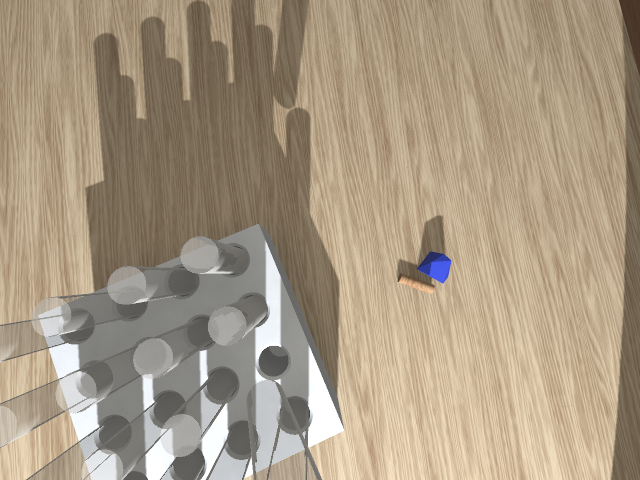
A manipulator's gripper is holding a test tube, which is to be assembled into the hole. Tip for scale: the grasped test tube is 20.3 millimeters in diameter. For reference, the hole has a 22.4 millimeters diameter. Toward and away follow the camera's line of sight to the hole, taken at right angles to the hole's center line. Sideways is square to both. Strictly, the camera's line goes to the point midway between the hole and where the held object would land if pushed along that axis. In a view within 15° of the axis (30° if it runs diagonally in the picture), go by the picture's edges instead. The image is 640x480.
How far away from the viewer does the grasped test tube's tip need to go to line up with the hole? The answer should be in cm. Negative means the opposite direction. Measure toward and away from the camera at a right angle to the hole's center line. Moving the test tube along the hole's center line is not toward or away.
-0.1

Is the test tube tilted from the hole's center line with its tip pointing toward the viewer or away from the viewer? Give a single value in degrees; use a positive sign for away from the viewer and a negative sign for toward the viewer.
+6.5

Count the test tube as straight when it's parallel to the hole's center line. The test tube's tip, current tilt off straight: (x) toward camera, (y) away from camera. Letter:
y

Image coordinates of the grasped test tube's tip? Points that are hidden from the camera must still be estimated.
(265, 398)

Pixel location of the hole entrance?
(273, 361)

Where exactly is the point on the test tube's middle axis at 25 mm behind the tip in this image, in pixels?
(271, 420)

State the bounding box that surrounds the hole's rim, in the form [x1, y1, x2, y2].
[258, 346, 288, 377]

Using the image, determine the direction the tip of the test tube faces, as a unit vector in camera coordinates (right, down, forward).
[-0.28, 0.12, 0.95]

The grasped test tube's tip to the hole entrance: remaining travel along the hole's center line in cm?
5.8 cm

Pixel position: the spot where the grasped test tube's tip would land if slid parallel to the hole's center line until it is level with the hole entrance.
(278, 364)

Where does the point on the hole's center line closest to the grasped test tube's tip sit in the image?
(258, 394)
